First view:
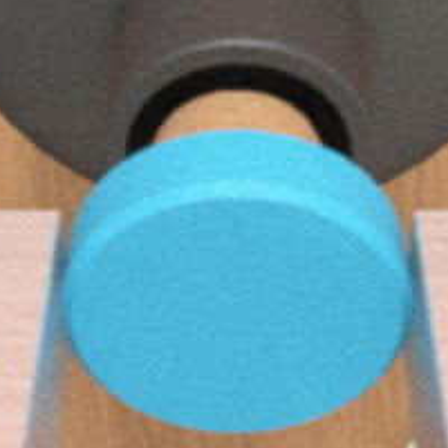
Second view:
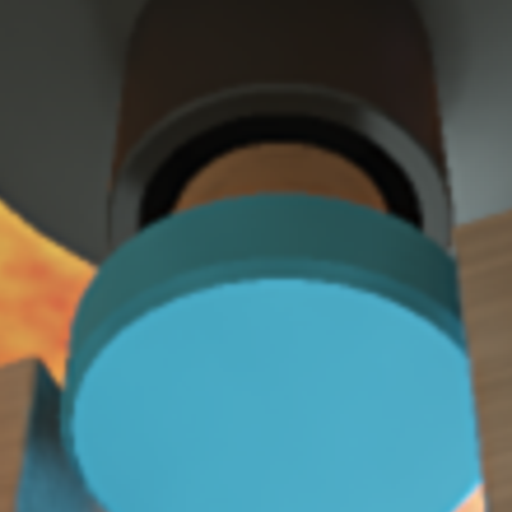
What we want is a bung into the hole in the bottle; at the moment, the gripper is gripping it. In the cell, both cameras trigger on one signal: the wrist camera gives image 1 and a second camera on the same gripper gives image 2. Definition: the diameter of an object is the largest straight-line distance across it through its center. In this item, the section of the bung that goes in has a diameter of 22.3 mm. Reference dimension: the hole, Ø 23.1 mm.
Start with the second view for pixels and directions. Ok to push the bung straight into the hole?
Yes. It's lined up and straight, so guide it straight in.

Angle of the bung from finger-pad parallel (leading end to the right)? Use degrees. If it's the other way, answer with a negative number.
0
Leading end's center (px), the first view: [236, 160]
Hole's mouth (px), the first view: [238, 157]
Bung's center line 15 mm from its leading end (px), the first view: [236, 260]
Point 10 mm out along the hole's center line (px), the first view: [238, 222]
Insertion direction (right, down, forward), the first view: [0.00, -0.65, 0.76]
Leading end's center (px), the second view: [281, 230]
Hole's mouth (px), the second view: [280, 231]
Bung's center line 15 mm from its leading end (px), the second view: [281, 358]
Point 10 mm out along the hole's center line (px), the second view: [280, 313]
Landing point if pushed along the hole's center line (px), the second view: [281, 228]
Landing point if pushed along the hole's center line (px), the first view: [236, 158]
